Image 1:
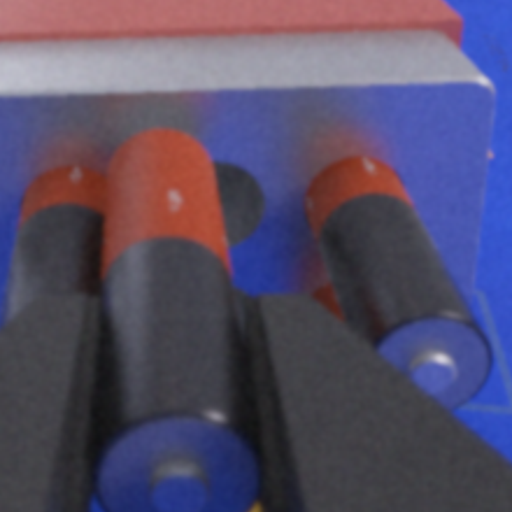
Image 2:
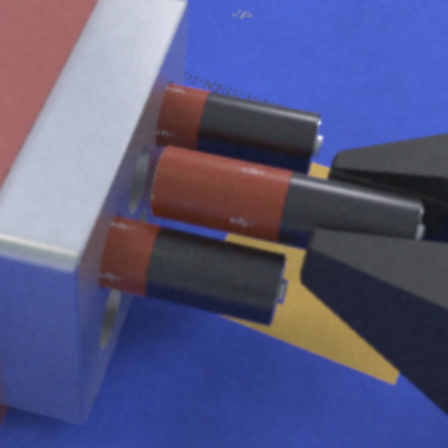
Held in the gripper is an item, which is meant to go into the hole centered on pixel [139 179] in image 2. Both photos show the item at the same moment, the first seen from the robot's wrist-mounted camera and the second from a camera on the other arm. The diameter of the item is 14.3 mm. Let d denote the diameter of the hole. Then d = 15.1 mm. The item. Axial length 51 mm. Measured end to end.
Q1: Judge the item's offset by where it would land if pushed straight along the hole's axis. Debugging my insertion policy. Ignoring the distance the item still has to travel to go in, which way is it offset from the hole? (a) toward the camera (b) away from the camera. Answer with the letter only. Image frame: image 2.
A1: a

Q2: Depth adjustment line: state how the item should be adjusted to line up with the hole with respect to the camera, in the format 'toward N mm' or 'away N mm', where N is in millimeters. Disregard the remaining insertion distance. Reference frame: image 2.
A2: away 12.0 mm
